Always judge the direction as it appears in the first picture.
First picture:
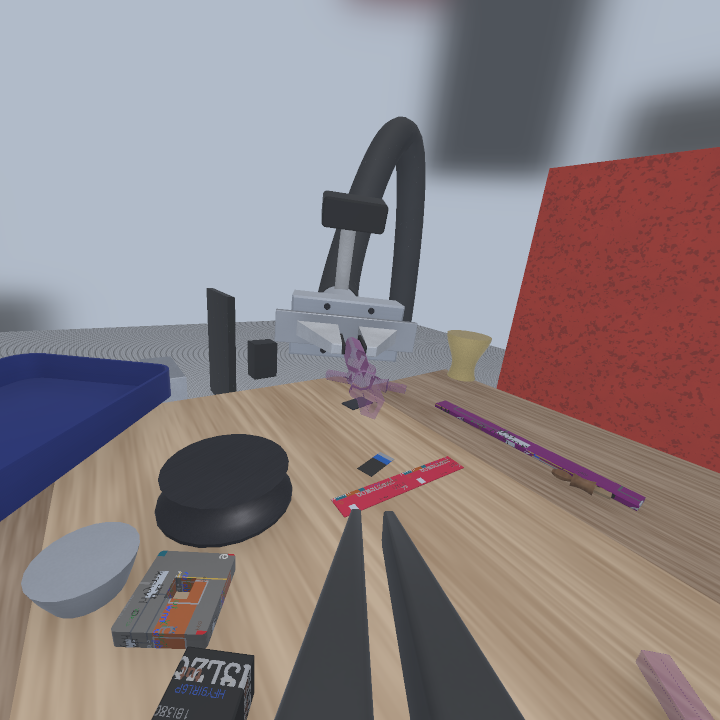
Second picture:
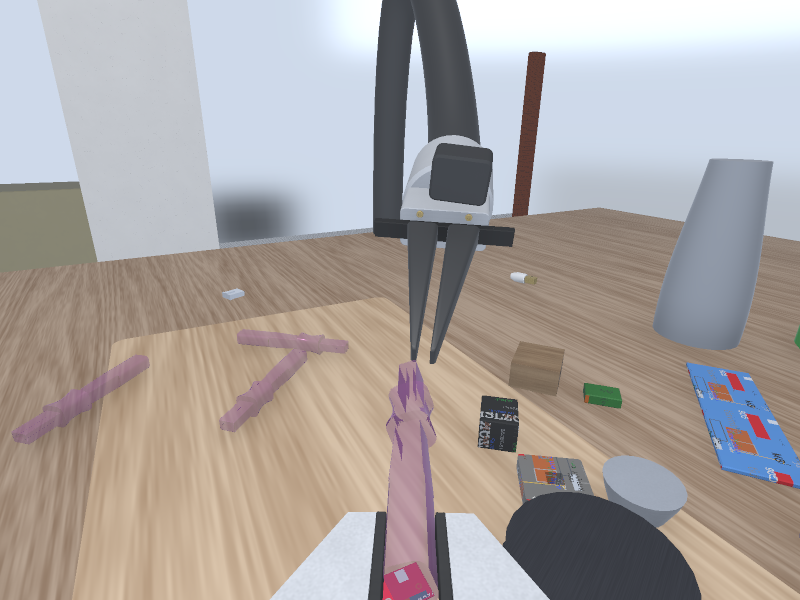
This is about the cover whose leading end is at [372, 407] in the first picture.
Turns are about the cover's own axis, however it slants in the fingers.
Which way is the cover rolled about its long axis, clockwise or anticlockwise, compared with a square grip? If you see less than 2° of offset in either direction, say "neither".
Clockwise
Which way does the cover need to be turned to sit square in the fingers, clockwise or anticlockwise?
Anticlockwise
